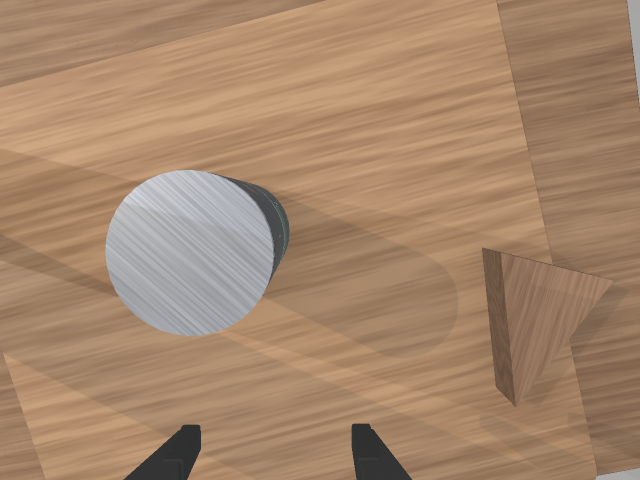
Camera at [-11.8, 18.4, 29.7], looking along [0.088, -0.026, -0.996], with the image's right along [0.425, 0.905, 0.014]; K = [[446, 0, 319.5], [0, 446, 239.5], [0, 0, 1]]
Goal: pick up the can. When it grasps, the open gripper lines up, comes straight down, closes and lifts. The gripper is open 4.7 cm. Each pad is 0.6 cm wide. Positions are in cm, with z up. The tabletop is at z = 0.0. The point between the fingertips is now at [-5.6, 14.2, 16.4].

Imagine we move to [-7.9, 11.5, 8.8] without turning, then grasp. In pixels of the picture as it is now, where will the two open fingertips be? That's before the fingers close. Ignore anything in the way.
[168, 334] and [267, 333]

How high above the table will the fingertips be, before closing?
8.8 cm

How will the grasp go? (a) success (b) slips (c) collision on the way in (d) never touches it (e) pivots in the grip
d
